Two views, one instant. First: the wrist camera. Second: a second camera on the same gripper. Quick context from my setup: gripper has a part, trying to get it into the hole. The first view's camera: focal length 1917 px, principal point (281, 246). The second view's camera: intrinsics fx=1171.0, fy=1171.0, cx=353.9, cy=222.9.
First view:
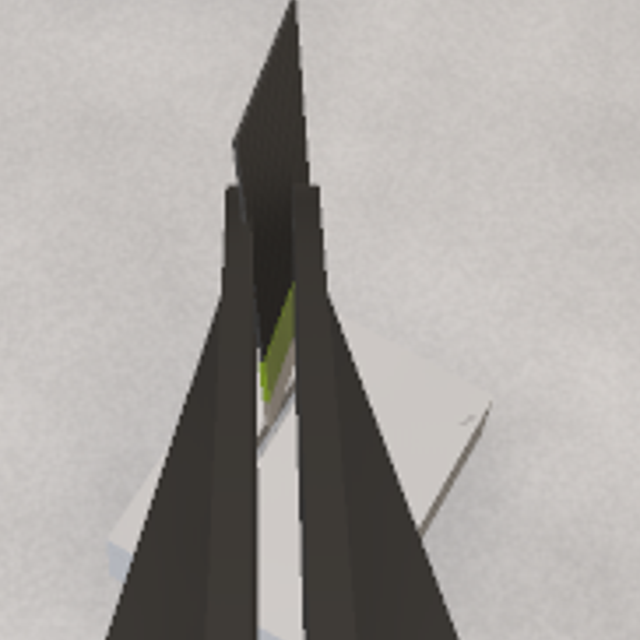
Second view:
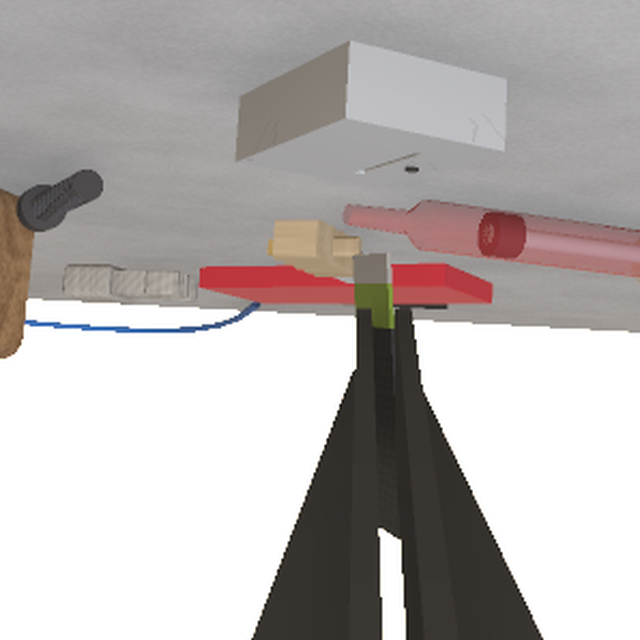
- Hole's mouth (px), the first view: (265, 433)
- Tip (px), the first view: (293, 358)
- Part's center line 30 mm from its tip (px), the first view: (271, 137)
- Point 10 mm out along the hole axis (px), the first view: (270, 388)
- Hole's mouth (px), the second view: (389, 164)
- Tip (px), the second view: (370, 253)
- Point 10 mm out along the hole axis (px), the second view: (386, 235)
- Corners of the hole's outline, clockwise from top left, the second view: (358, 172), (416, 153), (423, 155), (364, 173)
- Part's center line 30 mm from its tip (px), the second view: (382, 472)
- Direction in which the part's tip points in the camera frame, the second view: [-0.05, -1.00, 0.03]
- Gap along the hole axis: 12.4 mm
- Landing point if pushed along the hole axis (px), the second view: (375, 166)
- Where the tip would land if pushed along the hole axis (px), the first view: (286, 415)
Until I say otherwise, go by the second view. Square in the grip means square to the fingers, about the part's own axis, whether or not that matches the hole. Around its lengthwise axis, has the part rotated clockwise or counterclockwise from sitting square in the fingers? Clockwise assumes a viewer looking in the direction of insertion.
Clockwise
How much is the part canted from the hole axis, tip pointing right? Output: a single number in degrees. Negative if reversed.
-6
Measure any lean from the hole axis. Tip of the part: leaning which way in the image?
Left
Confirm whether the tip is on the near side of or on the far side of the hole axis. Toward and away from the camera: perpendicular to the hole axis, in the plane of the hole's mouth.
Far side
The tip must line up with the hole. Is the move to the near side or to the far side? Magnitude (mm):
Near side, 1.8 mm
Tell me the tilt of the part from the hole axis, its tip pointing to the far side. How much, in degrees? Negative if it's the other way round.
-8
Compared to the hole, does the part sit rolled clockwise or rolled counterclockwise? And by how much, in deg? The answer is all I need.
Counterclockwise, 13°
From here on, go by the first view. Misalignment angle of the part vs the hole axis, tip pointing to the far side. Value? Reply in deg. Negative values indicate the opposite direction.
-8
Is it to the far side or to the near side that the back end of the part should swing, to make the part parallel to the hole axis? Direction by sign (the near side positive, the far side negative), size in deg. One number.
8
